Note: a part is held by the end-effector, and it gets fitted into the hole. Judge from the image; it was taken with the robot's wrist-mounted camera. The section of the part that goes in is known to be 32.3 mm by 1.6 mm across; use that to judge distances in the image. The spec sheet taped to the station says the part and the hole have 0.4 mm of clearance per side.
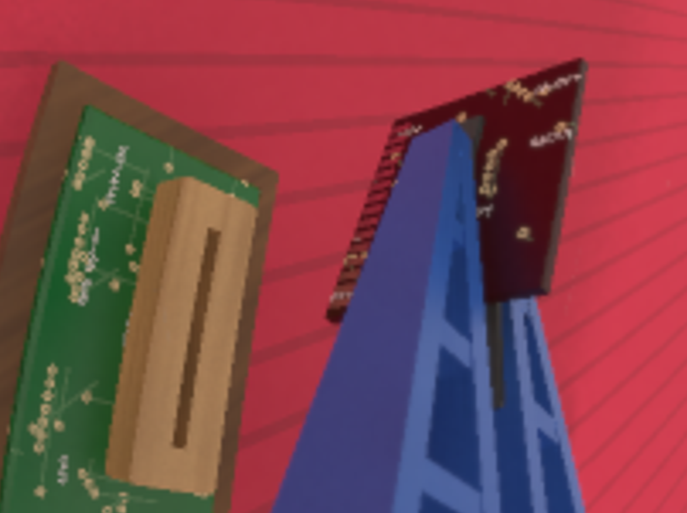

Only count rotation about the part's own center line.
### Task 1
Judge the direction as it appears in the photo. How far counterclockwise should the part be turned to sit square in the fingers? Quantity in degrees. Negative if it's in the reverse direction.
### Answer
-2

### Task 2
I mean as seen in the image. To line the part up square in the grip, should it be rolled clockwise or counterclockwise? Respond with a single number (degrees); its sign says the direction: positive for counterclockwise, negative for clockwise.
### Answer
-2

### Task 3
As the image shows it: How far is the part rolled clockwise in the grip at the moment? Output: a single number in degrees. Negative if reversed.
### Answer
-2
